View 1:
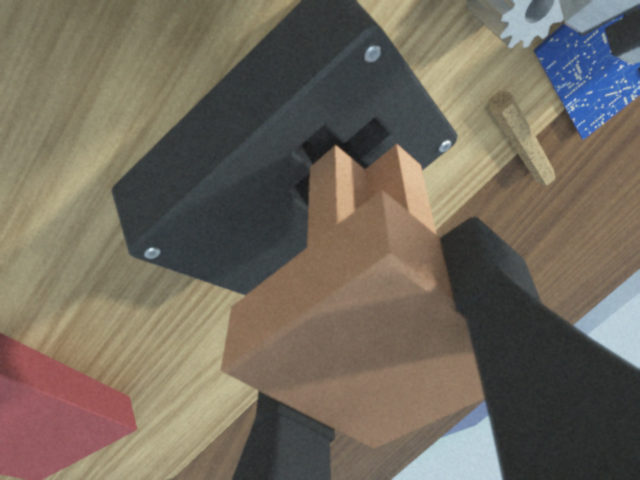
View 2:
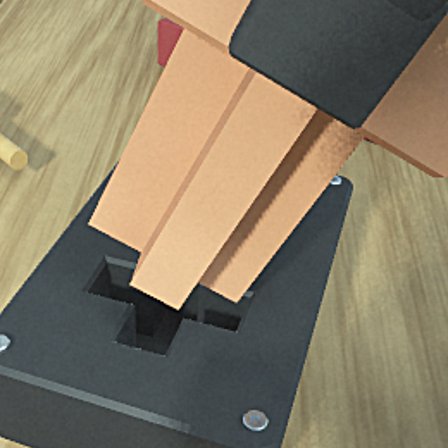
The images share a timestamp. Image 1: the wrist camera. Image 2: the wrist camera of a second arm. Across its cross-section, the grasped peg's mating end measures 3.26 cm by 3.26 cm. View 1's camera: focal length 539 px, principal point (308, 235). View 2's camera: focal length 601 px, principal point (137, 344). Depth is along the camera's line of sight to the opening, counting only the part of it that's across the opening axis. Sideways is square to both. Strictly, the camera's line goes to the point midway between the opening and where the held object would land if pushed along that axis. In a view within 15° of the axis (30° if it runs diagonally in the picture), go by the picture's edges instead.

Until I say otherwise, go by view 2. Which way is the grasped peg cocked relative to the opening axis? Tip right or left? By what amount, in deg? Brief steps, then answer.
Tip at (167, 251)
30 mm back along its center line: (250, 117)
If it were straight, that would be at (170, 105)
The difference has a component of 81.6 px right
At about 6.11 px/mm, that's 81.6 / 6.11 = 13.4 mm
Its rear end leans asin(13.4 / 30) = 27° that way, so its tip points left
=> 27 deg left
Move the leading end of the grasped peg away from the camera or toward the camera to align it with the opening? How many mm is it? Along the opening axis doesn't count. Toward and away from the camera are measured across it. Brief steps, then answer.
View 2: tip at (167, 251), opening at (167, 291)
View 1: tip at (364, 190), opening at (339, 165)
Let g be the gap along the axis, d the offset away from view 2's camera, and s the offset to the right in view 2
s ≈ -0.2 mm
In view 2 it looks 8.0 mm out along the axis: 0.73 g + 0.68 d = 8.0
In view 1 it looks 2.0 mm across the axis (right is positive): -0.87 d - 0.5 s = 2.0
Solving: g = 13.0 mm, d = -2.2 mm
=> 2.2 mm away
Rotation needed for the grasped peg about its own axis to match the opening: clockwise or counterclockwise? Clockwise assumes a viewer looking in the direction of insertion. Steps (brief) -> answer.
Across its tip, its midline runs from (94, 212) to (238, 289)
Matched to the opening, that would run from (98, 207) to (236, 295)
So it's rolled about 9° counterclockwise
=> clockwise
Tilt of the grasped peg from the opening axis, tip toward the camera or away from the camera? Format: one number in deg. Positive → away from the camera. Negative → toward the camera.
-5
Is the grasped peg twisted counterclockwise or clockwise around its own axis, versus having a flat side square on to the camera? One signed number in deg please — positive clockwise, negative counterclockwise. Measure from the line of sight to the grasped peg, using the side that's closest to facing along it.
-8
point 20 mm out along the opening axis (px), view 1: (370, 213)
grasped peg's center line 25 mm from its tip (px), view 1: (369, 251)
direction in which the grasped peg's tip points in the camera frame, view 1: [0.02, -0.67, 0.74]
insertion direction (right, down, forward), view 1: [-0.40, -0.73, 0.55]
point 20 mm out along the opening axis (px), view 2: (169, 215)
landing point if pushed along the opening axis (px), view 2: (166, 298)
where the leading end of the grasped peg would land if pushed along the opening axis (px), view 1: (344, 160)
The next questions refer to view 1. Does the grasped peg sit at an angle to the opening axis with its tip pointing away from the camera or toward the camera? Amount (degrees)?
21 deg away
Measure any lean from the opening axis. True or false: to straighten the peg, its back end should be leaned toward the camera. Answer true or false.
false
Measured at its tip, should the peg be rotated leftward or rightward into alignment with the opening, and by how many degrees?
Leftward, 17°
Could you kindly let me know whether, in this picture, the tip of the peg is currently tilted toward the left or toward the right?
The tip is tilted toward the right.
